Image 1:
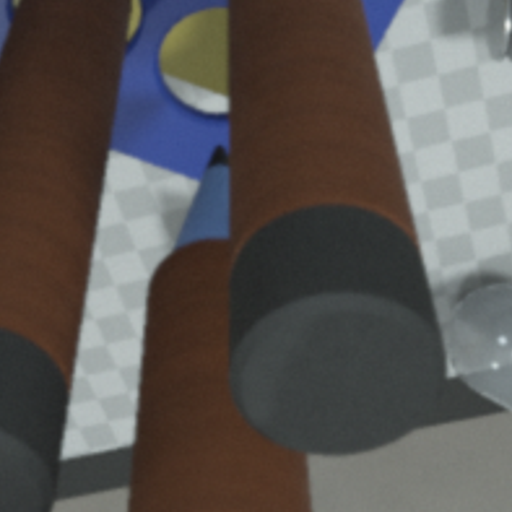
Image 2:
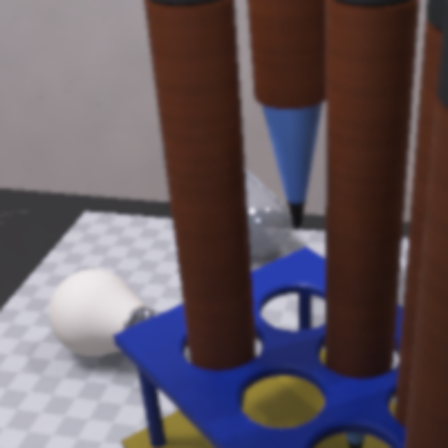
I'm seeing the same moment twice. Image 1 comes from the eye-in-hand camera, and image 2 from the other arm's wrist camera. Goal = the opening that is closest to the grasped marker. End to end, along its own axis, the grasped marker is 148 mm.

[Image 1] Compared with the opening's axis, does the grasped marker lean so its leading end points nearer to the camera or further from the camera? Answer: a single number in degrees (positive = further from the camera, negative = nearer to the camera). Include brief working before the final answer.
Leading end at [219, 150]
50 mm back along its center line: [219, 357]
If it were straight, that would be at [217, 367]
The difference has a component of 10.4 px nearer to the camera
At about 6.38 px/mm, that's 10.4 / 6.38 = 1.6 mm
Its back end leans asin(1.6 / 50) = 2° that way, so its leading end points further from the camera
Answer: 2

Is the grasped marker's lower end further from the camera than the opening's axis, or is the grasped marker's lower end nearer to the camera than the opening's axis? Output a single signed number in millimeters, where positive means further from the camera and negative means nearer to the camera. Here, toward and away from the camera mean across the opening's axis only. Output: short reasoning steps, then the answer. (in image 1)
Image 1: leading end at [219, 150], opening at [220, 68]
Image 2: leading end at [297, 228], opening at [297, 305]
Let g be the gap along the axis, d the offset away from image 1's camera, and s the offset to the right in image 1
s ≈ 0.0 mm
In image 1 it looks 12.4 mm out along the axis: 0.45 g + 0.89 d = 12.4
In image 2 it looks 20.8 mm out along the axis: 0.8 g + 0.53 d + 0.29 s = 20.8
Solving: g = 25.2 mm, d = 1.2 mm
Answer: 1.2
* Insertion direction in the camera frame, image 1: [0.00, -0.58, 0.81]
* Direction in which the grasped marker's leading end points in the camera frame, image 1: [0.00, -0.56, 0.83]
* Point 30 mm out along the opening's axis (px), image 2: [295, 214]
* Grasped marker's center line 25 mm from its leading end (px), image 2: [294, 144]
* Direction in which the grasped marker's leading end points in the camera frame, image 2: [0.04, 0.81, 0.58]
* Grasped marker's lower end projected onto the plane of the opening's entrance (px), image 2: [299, 303]
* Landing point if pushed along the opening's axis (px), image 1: [220, 74]
